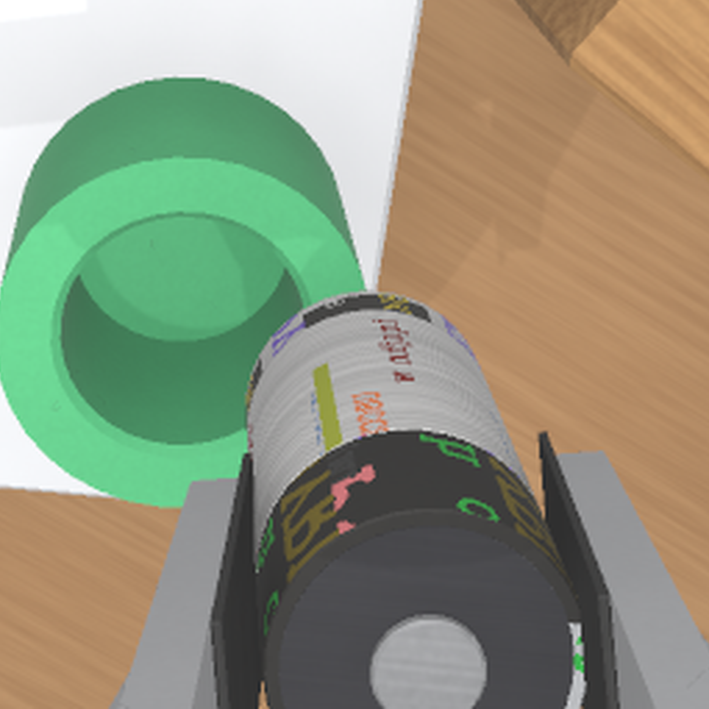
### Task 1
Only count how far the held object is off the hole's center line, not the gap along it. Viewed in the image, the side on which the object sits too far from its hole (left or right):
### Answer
Right
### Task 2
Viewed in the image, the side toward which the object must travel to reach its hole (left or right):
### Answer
Left
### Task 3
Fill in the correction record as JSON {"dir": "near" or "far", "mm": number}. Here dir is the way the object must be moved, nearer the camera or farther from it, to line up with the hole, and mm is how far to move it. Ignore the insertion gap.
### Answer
{"dir": "near", "mm": 9}
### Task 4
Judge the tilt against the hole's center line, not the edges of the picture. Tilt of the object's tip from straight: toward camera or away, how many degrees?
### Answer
Away, 4°
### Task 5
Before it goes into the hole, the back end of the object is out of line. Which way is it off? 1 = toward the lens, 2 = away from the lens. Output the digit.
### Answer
1
